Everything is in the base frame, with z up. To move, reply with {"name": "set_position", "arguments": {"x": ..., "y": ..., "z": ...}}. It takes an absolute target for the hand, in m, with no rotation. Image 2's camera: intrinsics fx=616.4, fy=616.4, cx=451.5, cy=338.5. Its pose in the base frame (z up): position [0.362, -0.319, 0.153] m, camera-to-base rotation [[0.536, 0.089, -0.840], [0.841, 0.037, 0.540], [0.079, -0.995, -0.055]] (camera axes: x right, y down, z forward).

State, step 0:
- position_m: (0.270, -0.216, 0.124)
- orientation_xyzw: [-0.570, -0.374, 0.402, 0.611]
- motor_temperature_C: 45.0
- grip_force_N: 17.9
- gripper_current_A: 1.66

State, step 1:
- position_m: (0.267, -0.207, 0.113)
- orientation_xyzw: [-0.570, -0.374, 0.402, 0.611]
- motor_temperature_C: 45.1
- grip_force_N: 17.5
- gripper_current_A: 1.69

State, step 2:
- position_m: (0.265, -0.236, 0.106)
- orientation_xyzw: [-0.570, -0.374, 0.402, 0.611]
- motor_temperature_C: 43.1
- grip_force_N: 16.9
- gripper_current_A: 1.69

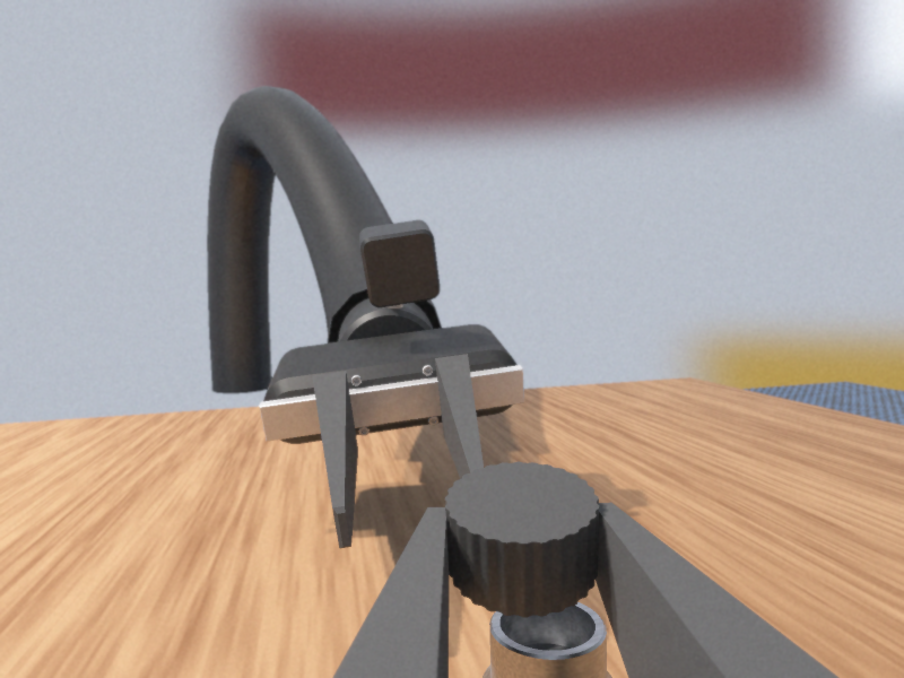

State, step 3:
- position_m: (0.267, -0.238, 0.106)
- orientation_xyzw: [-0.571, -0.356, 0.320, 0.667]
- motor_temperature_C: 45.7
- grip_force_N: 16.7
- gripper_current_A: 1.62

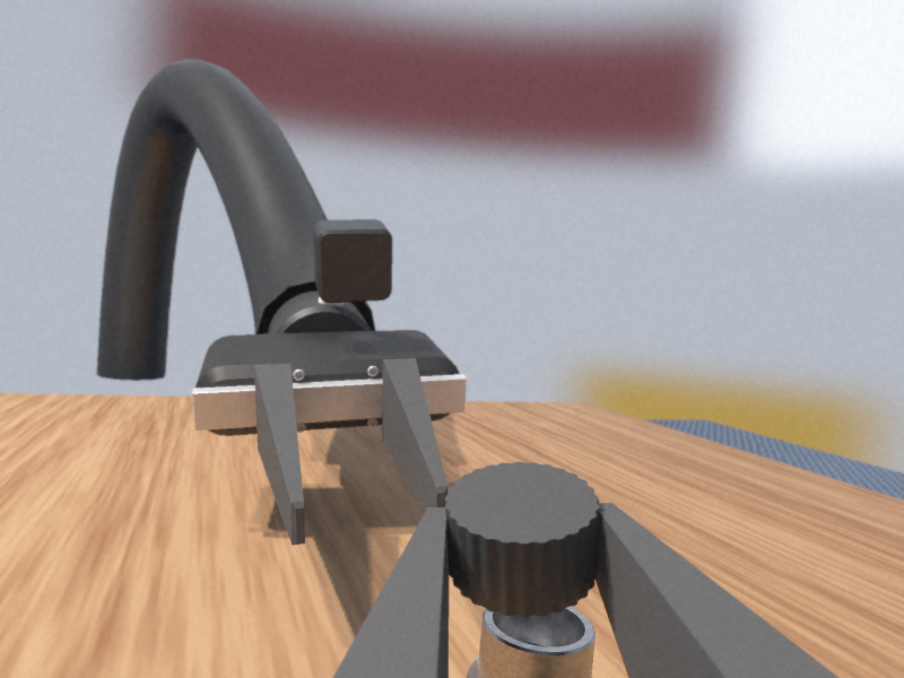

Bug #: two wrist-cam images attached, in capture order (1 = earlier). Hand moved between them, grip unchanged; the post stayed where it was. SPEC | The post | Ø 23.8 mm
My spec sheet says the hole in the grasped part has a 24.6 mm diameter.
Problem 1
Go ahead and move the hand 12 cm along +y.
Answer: {"name": "set_position", "arguments": {"x": 0.267, "y": -0.118, "z": 0.106}}

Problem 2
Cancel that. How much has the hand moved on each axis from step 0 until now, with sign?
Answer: (-0.003, -0.022, -0.018)

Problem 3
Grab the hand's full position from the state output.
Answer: (0.267, -0.238, 0.106)
